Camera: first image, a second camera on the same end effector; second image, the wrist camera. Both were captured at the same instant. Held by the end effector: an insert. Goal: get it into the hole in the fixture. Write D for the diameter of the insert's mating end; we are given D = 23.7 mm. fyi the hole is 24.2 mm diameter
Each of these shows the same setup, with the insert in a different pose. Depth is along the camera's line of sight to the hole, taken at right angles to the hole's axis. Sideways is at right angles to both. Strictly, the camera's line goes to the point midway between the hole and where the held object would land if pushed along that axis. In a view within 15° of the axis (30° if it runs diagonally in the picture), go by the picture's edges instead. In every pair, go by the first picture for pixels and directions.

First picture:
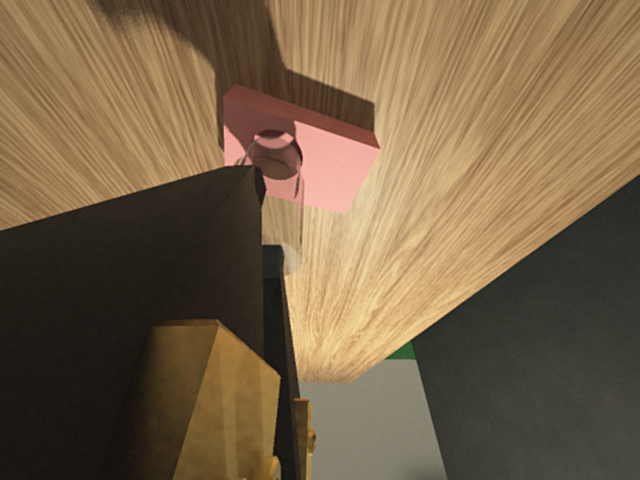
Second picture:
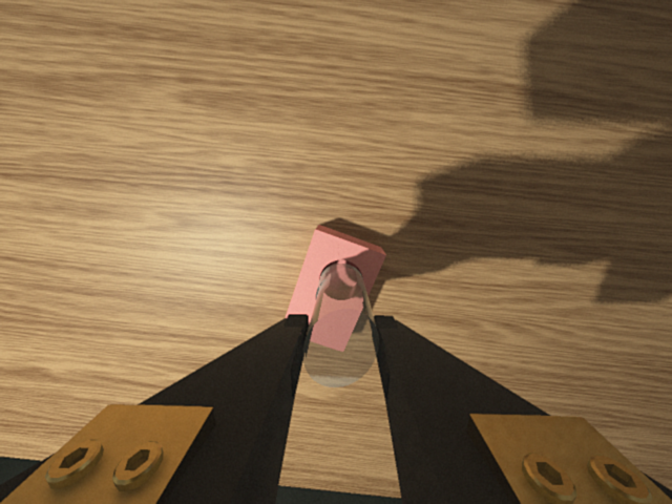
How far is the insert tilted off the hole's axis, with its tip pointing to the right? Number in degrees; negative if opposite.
0
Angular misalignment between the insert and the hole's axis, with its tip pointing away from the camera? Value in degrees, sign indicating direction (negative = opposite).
0
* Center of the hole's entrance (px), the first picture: x=276, y=157
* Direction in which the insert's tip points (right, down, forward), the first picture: [0.00, -0.76, 0.64]
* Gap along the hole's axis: 4.6 mm

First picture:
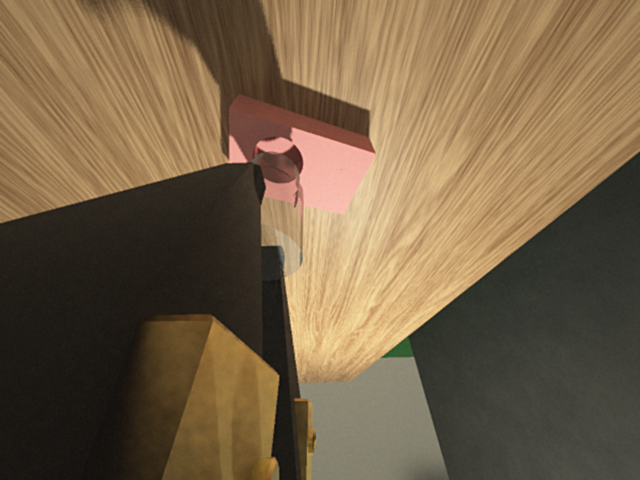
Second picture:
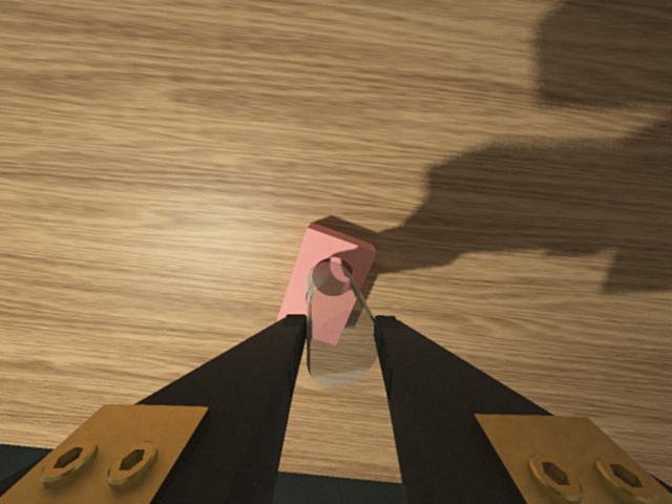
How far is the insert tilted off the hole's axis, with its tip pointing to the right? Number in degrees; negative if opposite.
3
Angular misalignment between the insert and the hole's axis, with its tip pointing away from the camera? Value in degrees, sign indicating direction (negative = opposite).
9
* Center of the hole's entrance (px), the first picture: x=278, y=162
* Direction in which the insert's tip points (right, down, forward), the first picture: [-0.03, -0.65, 0.76]
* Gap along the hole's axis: 8.8 mm

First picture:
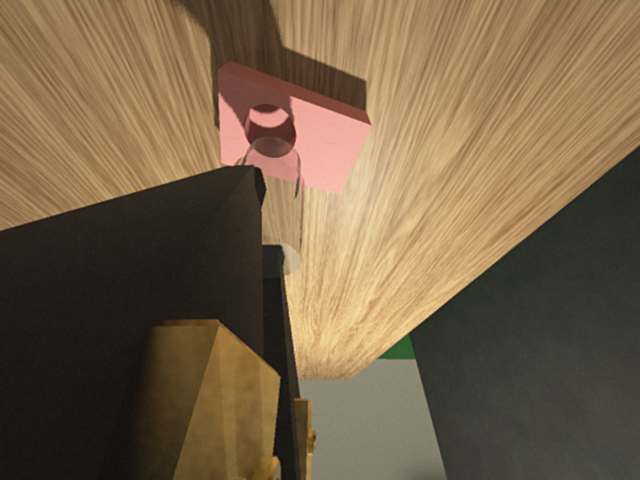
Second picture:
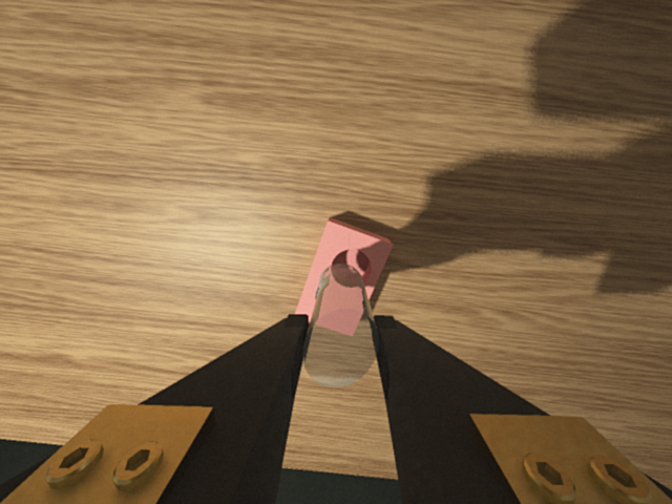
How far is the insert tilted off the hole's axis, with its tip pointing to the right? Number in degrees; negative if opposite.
0
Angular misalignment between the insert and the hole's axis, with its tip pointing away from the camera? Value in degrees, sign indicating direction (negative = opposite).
0
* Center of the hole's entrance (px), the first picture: x=270, y=133
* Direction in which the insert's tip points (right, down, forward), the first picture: [0.00, -0.76, 0.65]
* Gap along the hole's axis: 15.5 mm

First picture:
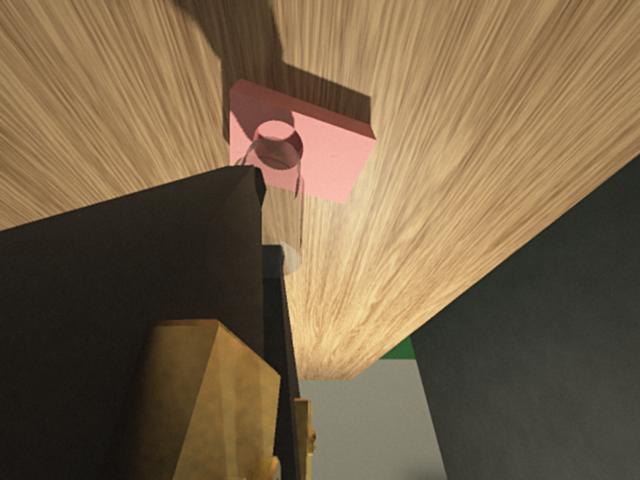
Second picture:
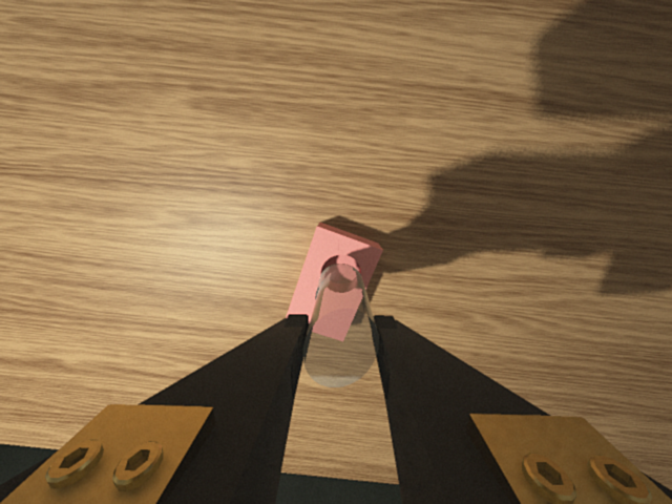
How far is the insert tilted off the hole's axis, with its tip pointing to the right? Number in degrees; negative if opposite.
0
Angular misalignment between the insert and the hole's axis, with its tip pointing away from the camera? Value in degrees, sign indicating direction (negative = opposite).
0
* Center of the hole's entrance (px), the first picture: x=278, y=147
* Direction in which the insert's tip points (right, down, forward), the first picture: [0.00, -0.76, 0.65]
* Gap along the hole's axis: 13.8 mm
